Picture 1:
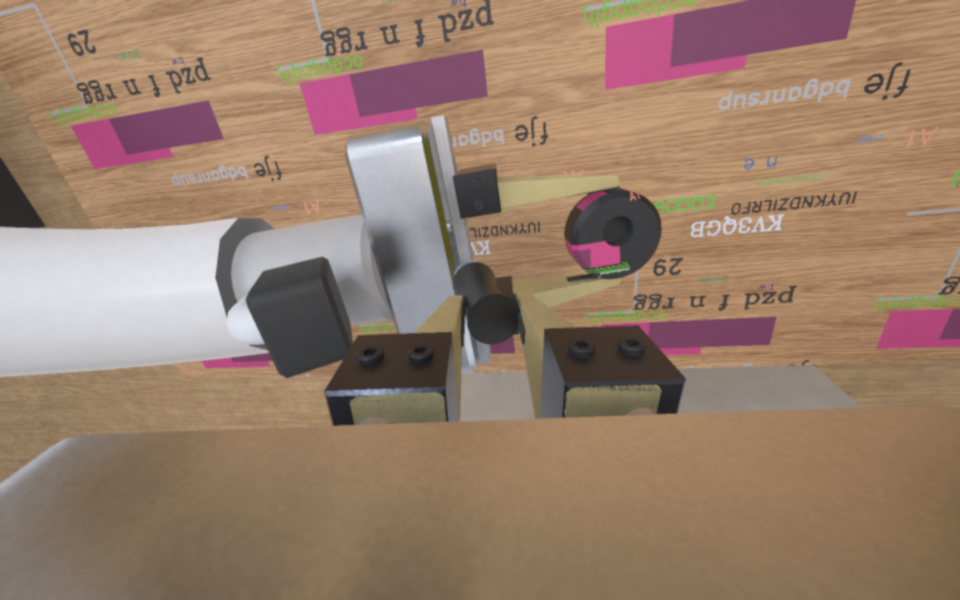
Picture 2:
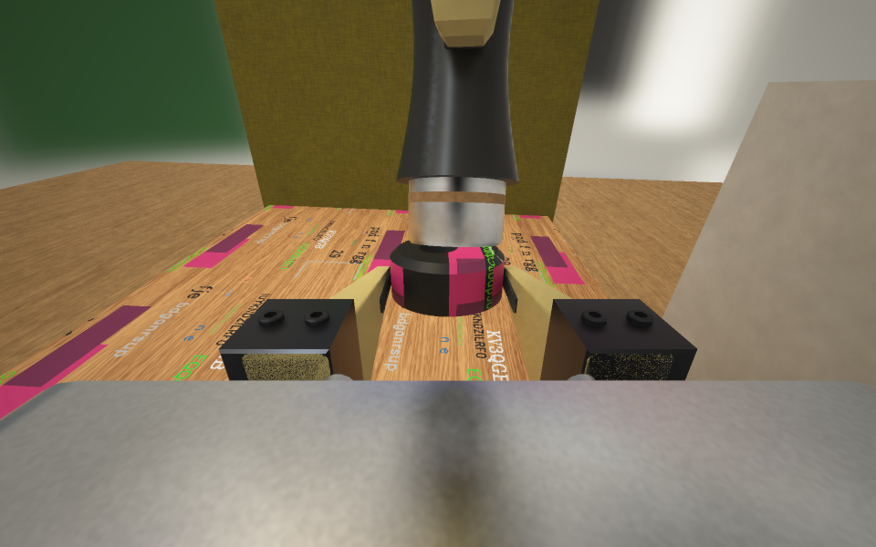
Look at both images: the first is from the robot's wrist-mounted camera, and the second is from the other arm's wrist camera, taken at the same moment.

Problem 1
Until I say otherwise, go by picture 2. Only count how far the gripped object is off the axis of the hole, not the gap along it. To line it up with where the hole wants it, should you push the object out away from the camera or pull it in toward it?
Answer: Push out

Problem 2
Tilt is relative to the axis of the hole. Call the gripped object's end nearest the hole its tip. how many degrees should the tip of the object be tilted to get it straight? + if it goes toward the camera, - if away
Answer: -11°

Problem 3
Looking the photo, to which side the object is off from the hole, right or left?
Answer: Right

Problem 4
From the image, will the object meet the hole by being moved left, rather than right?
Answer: Yes
